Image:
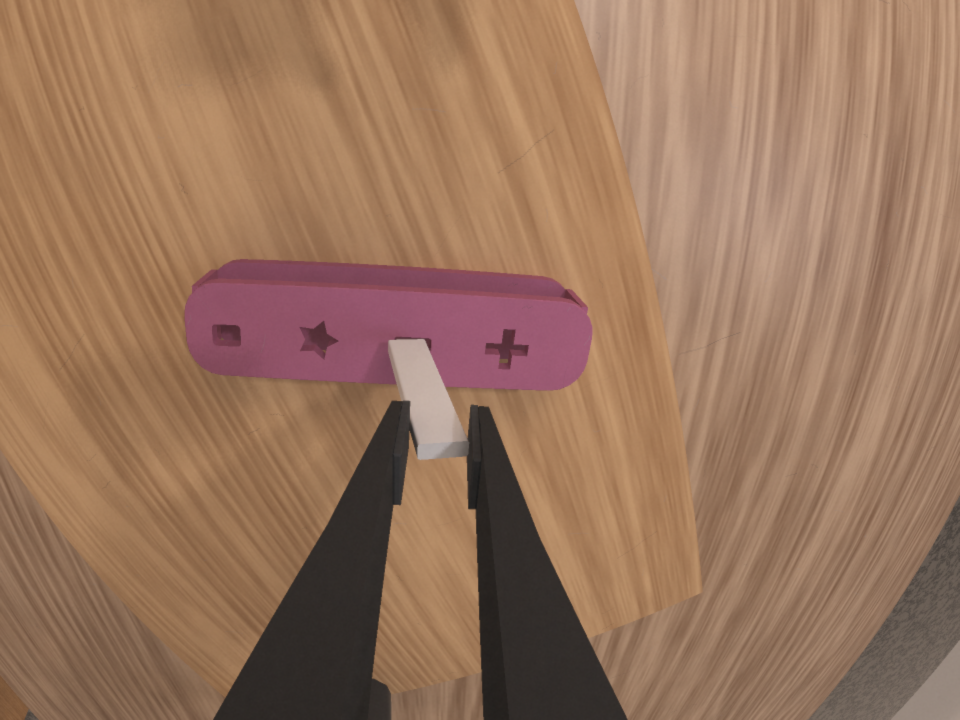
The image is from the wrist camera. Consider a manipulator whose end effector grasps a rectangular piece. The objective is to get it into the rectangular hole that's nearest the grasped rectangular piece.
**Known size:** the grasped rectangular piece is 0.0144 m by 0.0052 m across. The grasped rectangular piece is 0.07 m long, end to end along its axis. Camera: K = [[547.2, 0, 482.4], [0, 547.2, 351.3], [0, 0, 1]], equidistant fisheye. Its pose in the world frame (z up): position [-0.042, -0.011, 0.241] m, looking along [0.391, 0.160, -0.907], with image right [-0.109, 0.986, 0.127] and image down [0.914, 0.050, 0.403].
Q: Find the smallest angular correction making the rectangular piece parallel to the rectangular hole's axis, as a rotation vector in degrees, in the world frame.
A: [8, -1, 0]
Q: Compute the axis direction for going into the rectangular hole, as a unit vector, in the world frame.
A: [0.00, 0.00, -1.00]
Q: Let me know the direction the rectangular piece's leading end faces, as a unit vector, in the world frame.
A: [-0.01, -0.14, -0.99]
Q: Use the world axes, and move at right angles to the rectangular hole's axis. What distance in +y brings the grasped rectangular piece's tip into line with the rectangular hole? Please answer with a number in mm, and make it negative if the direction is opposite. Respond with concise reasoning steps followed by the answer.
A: Move right ≈ 2.4 mm, along [-0.07, 1.00, 0.00]
Move away from the camera ≈ 3.7 mm, along [1.00, 0.07, 0.00]
y: 2.4 × 1.0 + 3.7 × 0.07 = 2.7 mm
Final answer: 2.7
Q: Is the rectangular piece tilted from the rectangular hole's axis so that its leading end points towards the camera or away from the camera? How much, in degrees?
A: Towards, 1 degree
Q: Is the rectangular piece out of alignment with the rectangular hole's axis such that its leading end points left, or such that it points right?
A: Left
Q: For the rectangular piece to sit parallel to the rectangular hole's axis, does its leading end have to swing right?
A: Yes
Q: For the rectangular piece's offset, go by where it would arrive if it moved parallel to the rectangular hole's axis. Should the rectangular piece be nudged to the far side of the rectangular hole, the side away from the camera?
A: Yes
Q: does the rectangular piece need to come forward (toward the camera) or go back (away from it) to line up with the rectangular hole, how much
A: back, 3.7 mm
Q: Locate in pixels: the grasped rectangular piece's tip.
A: (406, 345)
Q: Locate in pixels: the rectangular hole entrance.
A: (412, 344)
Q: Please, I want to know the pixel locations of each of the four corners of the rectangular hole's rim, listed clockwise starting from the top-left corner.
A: (394, 337), (431, 339), (430, 352), (393, 350)
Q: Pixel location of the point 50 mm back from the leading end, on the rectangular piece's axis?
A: (429, 412)
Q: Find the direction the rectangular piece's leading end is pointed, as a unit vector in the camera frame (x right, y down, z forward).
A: [-0.26, -0.42, 0.87]
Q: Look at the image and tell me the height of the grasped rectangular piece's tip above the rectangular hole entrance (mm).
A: 9.6 mm
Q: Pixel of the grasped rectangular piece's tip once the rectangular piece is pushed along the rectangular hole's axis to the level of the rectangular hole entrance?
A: (406, 336)
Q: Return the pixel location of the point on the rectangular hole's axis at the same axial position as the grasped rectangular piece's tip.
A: (412, 354)
